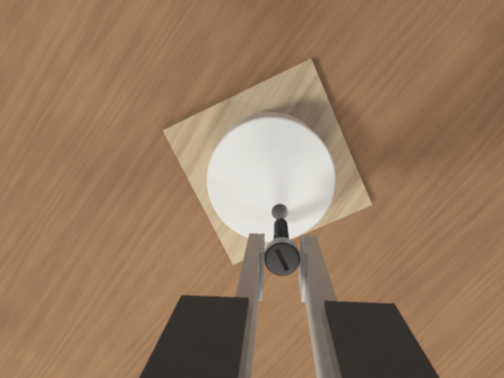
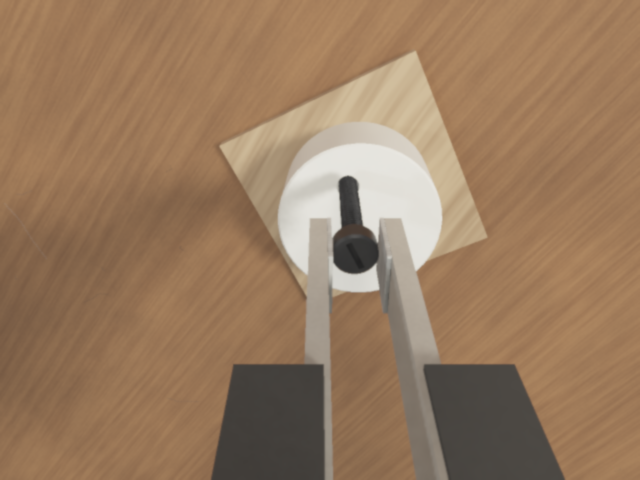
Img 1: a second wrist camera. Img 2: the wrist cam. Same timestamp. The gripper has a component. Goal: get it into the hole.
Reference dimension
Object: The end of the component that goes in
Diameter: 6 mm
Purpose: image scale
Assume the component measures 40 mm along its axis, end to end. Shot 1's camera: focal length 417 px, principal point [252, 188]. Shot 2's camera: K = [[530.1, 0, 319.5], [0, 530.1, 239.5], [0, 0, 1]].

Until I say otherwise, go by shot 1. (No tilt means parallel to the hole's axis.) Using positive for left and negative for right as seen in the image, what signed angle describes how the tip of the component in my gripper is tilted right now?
-2°
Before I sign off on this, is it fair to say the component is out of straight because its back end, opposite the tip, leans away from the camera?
No
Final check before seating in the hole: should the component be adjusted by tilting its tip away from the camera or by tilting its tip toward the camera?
It should be adjusted by tilting its tip 5° toward the camera.
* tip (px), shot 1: [280, 224]
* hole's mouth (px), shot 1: [279, 211]
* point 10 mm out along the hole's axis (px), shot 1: [280, 219]
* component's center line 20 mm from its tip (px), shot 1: [281, 239]
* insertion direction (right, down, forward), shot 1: [0.02, -0.26, 0.97]
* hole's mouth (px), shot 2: [348, 186]
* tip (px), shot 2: [347, 183]
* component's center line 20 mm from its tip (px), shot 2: [351, 215]
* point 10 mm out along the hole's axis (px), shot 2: [348, 198]
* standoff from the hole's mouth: 6.4 mm
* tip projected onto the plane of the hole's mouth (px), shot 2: [347, 176]
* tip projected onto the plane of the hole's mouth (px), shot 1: [280, 219]
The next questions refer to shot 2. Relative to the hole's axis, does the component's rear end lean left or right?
right
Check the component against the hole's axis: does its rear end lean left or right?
right
